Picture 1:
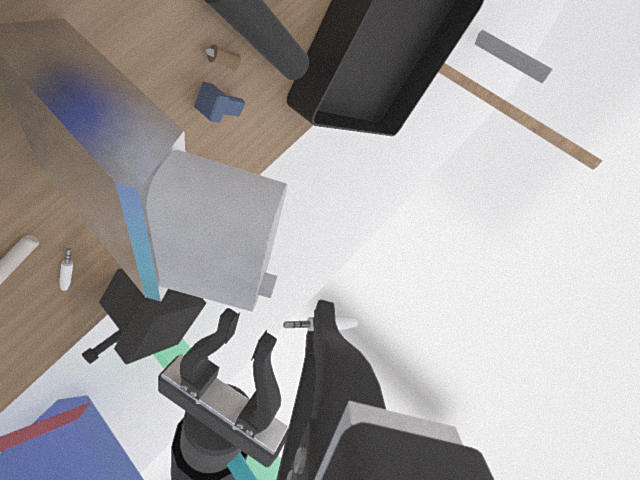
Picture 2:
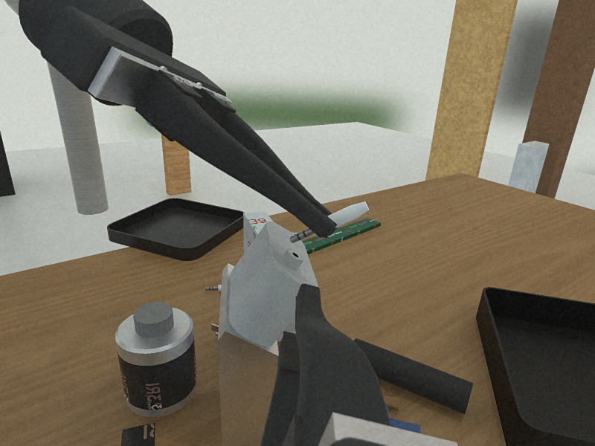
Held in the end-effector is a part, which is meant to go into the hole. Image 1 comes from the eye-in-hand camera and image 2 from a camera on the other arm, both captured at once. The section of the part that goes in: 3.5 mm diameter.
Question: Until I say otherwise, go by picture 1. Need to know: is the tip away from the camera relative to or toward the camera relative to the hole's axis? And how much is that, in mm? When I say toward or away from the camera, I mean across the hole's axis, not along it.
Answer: Away, 4.6 mm

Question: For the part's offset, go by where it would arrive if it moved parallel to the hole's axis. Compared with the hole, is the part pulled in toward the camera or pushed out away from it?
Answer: Pushed out

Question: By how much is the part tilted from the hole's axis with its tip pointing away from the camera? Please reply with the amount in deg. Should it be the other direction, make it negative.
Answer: -23

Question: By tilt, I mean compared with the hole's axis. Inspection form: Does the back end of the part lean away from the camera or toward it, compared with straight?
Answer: The back end leans 23° away from the camera.

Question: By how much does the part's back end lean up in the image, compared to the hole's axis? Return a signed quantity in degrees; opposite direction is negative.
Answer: 15

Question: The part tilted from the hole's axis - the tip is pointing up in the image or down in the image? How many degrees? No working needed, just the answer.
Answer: Down, 15°
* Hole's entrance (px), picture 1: (274, 287)
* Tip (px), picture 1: (284, 325)
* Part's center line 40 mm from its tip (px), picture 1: (352, 322)
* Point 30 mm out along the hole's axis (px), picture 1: (334, 304)
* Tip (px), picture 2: (291, 240)
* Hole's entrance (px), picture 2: (295, 255)
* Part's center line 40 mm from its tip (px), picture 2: (363, 207)
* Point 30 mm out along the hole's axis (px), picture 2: (328, 211)
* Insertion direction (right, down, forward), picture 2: [-0.58, 0.78, 0.25]
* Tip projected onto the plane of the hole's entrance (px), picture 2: (280, 254)
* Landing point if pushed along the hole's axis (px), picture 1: (264, 319)

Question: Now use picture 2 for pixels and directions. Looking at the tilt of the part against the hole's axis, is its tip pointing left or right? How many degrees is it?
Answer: Left, 27°

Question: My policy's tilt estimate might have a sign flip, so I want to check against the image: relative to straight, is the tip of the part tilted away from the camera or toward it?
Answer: The tip is tilted away from the camera.

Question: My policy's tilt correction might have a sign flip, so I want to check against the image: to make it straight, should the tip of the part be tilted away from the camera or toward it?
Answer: The tip should be tilted toward the camera.
